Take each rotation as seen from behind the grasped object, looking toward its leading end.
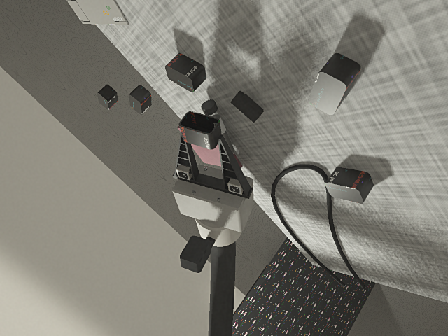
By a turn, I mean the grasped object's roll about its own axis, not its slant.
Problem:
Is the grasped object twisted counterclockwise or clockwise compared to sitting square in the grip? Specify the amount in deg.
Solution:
counterclockwise, 4°
